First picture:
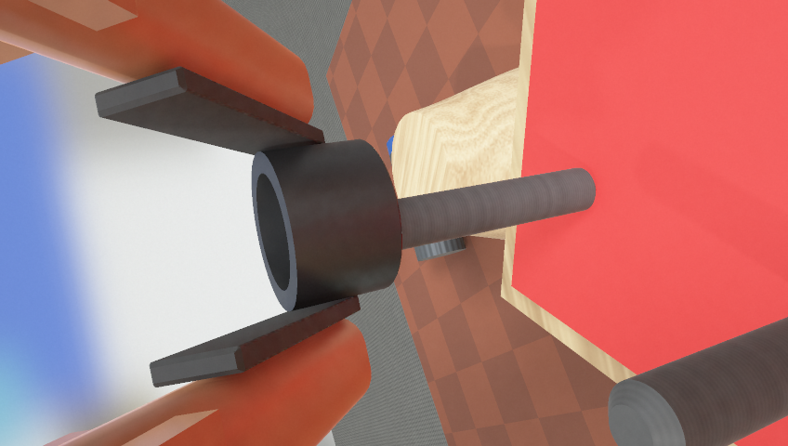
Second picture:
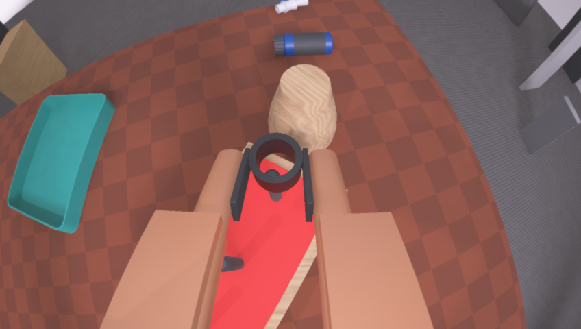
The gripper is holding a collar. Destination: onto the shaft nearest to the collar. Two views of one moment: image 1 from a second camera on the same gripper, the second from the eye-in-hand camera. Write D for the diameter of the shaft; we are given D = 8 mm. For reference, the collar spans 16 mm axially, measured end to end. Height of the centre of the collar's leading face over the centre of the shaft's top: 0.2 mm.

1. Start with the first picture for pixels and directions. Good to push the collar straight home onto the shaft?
Yes. It's lined up and straight, so slide it straight on.
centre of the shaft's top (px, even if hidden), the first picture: (381,228)
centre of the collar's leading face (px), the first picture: (369,214)
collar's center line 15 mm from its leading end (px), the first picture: (276,231)
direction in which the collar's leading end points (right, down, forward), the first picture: [0.90, -0.18, 0.40]
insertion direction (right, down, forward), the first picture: [0.90, -0.18, 0.40]
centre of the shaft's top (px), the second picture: (271,175)
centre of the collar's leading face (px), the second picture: (277,169)
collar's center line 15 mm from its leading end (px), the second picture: (275,157)
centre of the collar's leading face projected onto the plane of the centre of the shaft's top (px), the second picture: (277,169)
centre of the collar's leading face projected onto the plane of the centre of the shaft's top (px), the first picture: (370,214)
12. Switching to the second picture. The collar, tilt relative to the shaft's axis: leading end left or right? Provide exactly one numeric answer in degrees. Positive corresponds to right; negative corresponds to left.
0
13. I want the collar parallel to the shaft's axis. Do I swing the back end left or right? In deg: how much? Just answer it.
0 degrees
